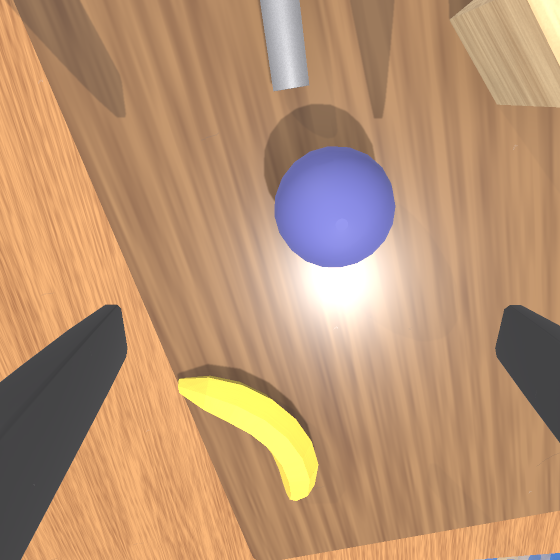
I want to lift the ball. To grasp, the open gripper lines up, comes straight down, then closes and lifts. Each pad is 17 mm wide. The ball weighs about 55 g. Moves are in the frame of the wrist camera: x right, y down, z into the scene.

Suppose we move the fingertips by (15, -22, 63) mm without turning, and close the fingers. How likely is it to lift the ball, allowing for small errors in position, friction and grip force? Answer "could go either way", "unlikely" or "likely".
unlikely
